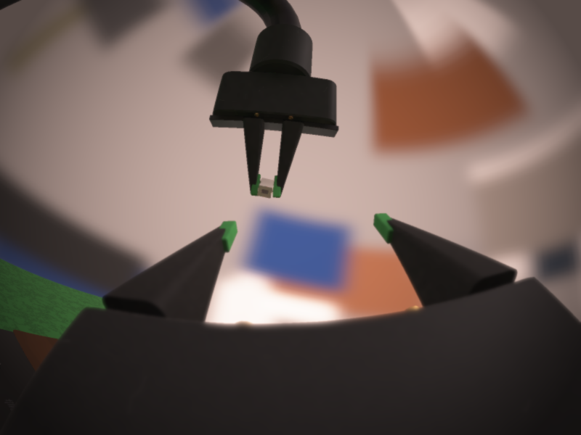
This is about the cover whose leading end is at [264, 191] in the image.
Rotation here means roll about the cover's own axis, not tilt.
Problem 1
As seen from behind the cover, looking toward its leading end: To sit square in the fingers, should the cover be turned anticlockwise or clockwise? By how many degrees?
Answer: clockwise, 7°
